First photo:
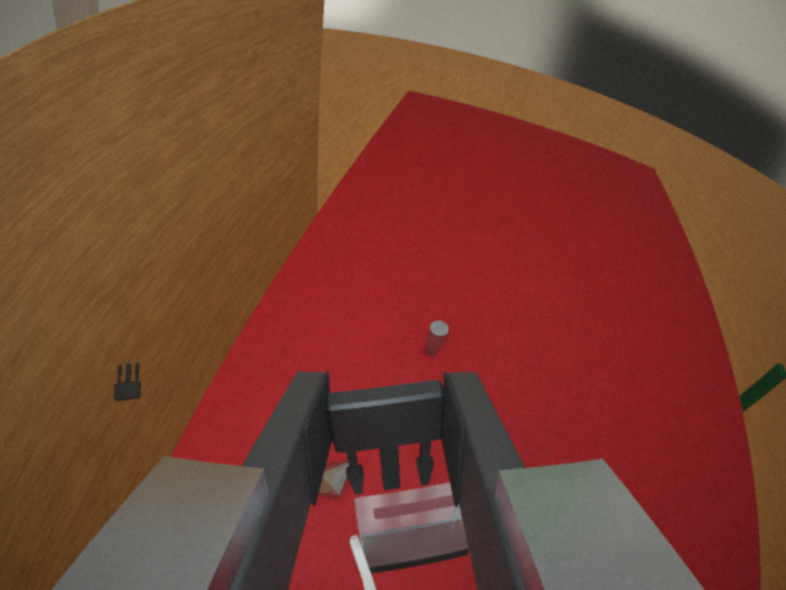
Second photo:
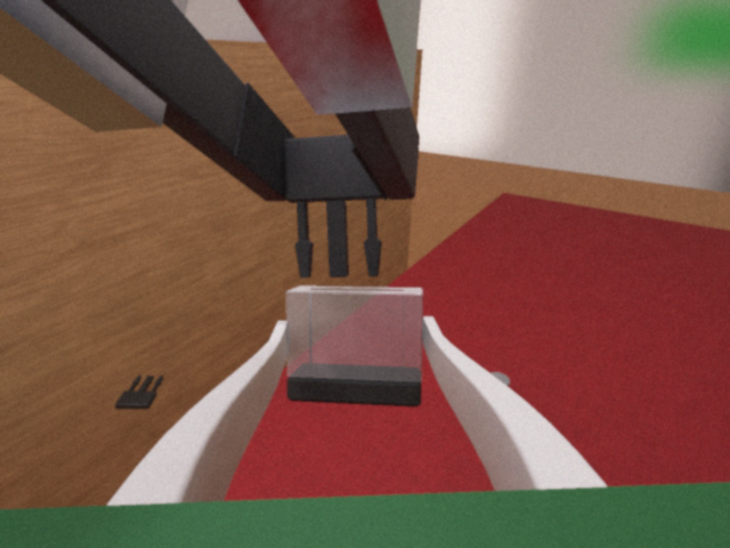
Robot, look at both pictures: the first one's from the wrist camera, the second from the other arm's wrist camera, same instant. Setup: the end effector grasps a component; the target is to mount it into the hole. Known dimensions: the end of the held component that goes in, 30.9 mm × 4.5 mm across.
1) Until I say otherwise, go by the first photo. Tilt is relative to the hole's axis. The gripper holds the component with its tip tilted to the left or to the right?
The tip is tilted to the right.

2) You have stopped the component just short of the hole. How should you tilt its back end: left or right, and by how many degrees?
Right, 2°
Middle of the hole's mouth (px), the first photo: [416, 507]

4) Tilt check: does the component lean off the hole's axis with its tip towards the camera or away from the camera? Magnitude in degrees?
2° away
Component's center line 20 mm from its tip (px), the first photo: [388, 452]
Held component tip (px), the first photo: [391, 485]
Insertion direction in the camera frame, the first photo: [0.01, 0.88, 0.47]
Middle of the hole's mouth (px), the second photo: [356, 289]

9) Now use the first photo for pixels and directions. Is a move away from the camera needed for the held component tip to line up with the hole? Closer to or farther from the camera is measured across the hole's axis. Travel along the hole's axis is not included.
No

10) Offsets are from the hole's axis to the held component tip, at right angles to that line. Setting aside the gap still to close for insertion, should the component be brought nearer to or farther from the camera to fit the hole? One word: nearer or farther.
nearer

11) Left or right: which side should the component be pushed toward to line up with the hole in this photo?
right
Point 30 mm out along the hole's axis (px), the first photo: [419, 456]

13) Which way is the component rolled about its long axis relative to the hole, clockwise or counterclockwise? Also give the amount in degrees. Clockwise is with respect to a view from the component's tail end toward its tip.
2° clockwise

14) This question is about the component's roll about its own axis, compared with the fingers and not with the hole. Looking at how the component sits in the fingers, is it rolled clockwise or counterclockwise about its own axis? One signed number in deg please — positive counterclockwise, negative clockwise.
8
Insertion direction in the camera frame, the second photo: [0.00, 1.00, 0.08]
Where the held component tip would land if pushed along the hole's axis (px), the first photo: [391, 490]
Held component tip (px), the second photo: [339, 276]
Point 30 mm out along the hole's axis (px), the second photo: [356, 198]
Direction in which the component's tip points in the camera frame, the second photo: [0.03, 0.99, 0.10]
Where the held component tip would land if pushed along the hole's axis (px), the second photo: [339, 286]

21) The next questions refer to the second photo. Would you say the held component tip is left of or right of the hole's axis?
Left

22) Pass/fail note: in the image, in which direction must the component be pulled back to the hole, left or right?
Right
